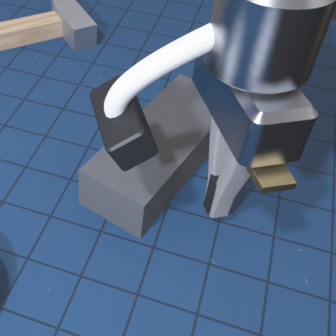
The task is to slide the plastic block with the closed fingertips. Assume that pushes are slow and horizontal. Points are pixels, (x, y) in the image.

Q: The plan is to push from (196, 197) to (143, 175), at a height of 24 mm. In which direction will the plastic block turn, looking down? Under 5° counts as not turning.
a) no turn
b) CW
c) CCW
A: b
